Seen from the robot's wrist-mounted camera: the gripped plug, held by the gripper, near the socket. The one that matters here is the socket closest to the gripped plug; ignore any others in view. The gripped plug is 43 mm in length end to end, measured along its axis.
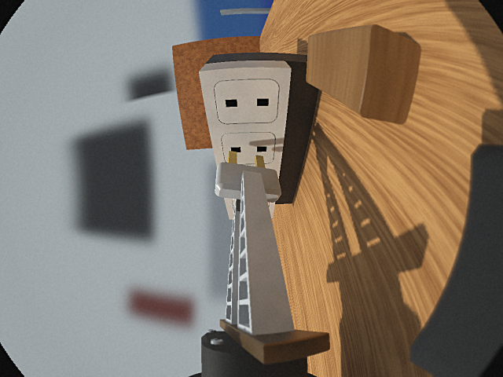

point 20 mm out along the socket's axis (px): x=249, y=165
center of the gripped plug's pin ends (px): x=245, y=154
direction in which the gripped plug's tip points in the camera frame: [-0.07, -0.76, 0.65]
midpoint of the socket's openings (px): x=248, y=149
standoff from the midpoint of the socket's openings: 7.8 mm
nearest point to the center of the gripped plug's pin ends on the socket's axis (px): x=248, y=155
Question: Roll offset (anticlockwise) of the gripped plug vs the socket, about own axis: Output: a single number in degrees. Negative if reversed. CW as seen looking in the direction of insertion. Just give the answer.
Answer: -16
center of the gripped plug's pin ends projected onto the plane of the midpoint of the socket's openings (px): x=245, y=148
